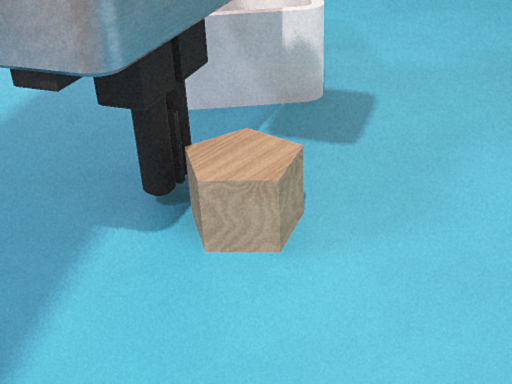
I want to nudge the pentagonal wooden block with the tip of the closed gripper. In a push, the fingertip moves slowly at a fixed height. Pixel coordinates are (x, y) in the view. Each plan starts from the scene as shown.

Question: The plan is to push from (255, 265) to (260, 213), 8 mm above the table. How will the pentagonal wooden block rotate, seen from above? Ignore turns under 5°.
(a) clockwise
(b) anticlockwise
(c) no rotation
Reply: b

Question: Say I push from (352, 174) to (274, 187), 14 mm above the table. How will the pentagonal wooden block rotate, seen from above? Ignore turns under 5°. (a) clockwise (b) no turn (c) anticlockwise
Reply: b

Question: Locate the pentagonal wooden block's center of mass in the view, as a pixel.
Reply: (244, 190)

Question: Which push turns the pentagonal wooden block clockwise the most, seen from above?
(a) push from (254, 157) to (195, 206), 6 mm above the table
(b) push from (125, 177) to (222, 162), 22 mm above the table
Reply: (b)
